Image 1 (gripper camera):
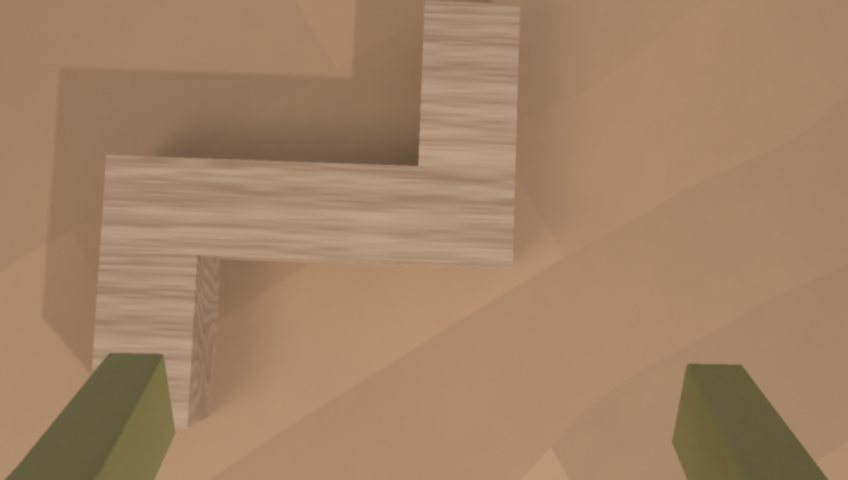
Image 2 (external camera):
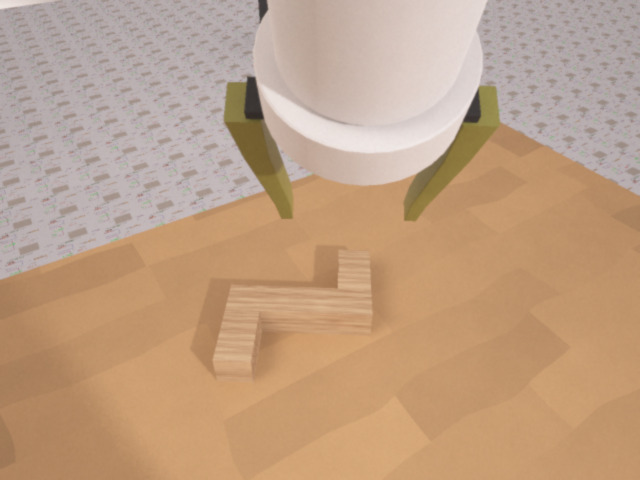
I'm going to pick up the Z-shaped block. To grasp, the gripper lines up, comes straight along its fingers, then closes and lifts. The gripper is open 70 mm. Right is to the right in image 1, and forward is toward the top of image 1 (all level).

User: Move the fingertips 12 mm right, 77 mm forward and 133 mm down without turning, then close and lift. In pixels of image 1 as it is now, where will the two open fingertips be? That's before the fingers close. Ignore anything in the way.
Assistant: (351, 95) and (576, 99)

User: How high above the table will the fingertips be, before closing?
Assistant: 22 mm

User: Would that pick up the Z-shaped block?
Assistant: Yes
